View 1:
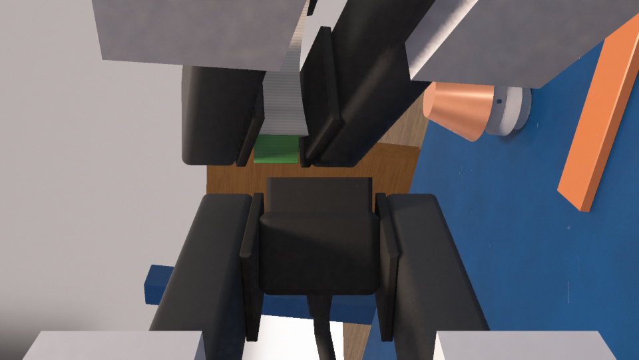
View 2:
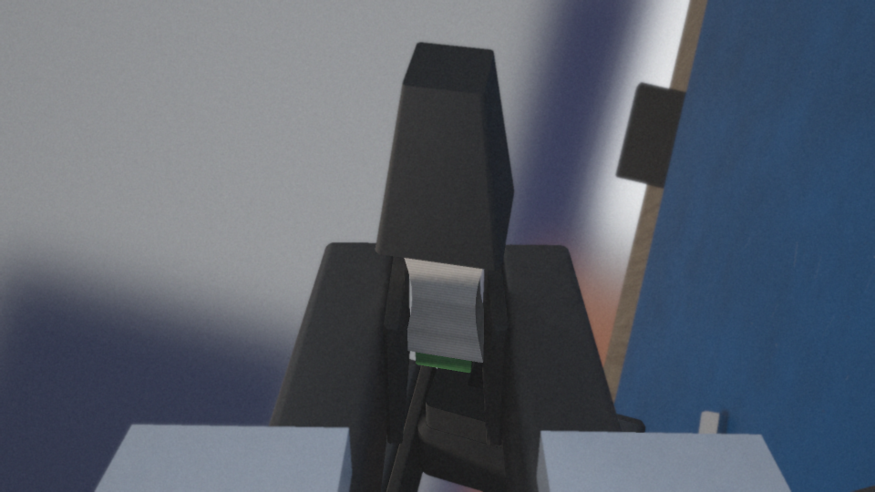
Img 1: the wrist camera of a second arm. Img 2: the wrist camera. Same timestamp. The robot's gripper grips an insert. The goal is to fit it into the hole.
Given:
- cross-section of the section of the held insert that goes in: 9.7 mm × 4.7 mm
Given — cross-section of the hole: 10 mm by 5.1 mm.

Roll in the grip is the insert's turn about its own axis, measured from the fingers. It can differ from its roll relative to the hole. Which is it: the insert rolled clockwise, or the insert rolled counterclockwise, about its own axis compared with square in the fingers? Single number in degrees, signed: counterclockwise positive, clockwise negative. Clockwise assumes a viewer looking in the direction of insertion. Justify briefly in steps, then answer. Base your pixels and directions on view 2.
Across its tip, its midline runs from (419, 353) to (471, 361)
Square in the fingers, that would run from (419, 357) to (472, 358)
So it's rolled about 10° clockwise
Answer: -10
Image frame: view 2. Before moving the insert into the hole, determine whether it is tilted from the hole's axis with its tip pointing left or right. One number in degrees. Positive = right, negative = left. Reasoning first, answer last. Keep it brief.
Tip at (445, 357)
50 mm back along its center line: (448, 135)
If it were straight, that would be at (448, 126)
The difference has a component of 0.9 px right
At about 8.08 px/mm, that's 0.9 / 8.08 = 0.1 mm
Its tail end leans asin(0.1 / 50) = 0° that way
Answer: 0
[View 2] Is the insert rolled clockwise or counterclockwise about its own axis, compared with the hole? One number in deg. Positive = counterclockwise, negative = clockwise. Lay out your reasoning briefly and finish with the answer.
Across its tip, its midline runs from (419, 353) to (471, 361)
Matched to the hole, that would run from (420, 351) to (471, 364)
So it's rolled about 7° counterclockwise
Answer: 7
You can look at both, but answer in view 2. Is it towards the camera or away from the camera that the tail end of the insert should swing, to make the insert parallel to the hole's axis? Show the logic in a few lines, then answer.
Tip at (445, 357)
50 mm back along its center line: (448, 135)
If it were straight, that would be at (448, 126)
The difference has a component of 9.0 px towards the camera
At about 5.01 px/mm, that's 9.0 / 5.01 = 1.8 mm
Its tail end leans asin(1.8 / 50) = 2° that way, so its tip points away from the camera
Answer: away
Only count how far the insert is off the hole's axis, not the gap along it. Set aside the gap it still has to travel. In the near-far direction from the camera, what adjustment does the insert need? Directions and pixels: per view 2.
Move it nearer the camera.
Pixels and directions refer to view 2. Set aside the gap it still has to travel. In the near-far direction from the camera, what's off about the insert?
It's too far from the camera.
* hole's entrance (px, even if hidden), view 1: (319, 178)
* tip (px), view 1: (275, 163)
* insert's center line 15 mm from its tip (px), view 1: (276, 95)
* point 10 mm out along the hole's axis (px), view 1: (319, 133)
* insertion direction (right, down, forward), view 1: [0.00, 1.00, -0.03]
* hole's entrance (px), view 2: (498, 380)
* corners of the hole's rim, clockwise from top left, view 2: (474, 362), (529, 376), (523, 400), (467, 385)
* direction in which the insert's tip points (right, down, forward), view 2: [0.00, 0.66, 0.75]
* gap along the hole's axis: 3.3 mm
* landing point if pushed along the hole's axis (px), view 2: (445, 368)
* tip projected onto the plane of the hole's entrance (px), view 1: (275, 178)
